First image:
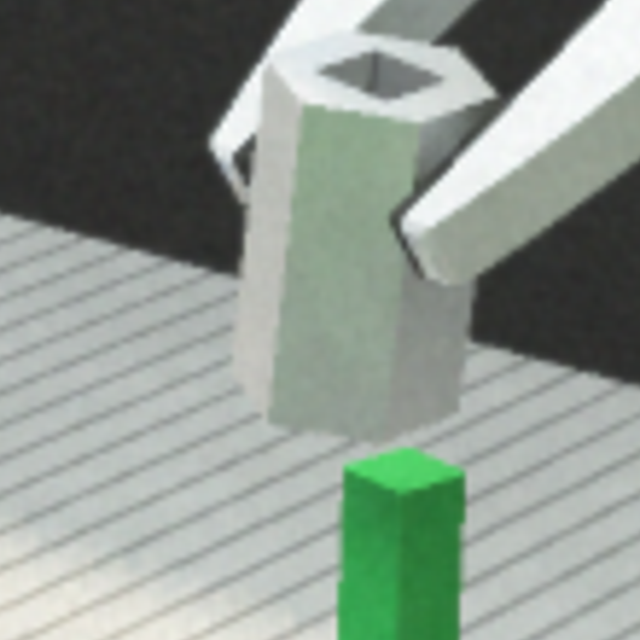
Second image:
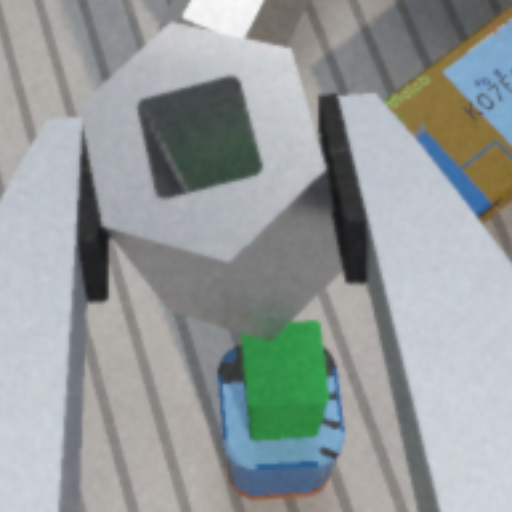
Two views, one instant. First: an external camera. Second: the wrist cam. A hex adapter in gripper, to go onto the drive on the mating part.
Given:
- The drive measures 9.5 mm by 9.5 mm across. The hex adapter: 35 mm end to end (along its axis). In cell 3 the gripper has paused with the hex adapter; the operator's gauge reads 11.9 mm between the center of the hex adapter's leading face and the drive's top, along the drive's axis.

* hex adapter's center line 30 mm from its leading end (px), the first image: (375, 123)
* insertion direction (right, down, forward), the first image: [-0.04, 0.96, 0.27]
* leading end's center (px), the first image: (344, 394)
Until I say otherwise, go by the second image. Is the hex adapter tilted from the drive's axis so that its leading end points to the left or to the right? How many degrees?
right, 6.4°
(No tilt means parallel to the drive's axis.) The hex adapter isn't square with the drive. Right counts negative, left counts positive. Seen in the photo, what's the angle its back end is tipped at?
6.4°
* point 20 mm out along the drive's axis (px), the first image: (411, 287)
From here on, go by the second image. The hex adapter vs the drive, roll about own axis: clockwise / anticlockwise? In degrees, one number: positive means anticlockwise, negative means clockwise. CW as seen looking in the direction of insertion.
+8.4
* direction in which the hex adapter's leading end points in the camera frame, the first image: [-0.12, 0.93, 0.35]
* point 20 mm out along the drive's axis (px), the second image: (288, 327)
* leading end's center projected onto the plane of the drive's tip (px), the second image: (245, 265)
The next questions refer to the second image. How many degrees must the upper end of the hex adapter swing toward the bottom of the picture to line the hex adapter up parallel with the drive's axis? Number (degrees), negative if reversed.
-0.1
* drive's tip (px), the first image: (404, 469)
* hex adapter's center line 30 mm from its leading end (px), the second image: (206, 154)
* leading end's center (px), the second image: (245, 239)
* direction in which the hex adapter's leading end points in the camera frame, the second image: [0.22, 0.45, 0.87]
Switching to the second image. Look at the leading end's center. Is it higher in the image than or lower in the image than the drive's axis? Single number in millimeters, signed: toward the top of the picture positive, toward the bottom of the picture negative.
+11.7
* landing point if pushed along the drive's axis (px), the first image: (340, 504)
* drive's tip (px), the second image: (284, 363)
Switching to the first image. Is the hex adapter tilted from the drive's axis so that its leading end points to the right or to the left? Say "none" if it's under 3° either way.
left
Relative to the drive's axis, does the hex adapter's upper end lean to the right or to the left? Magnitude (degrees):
right, 4.1°
